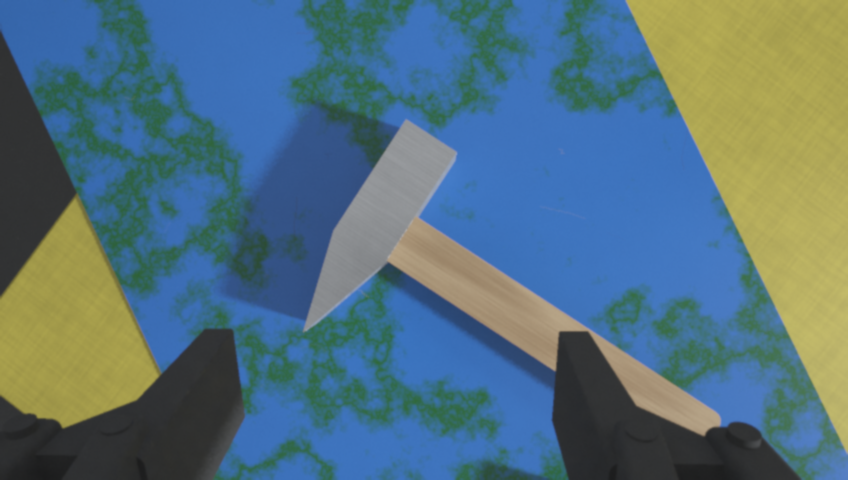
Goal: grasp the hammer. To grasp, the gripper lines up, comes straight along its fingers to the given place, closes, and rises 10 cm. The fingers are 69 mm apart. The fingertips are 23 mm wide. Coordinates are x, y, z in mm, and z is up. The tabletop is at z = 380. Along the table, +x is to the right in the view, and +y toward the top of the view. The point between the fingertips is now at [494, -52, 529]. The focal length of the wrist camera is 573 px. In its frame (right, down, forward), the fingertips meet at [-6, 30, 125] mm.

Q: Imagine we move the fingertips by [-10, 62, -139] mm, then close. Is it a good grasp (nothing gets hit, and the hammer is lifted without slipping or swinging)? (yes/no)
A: yes

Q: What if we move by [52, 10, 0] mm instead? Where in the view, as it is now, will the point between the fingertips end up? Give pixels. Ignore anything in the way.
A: [637, 329]

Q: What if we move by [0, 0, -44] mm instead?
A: [407, 341]
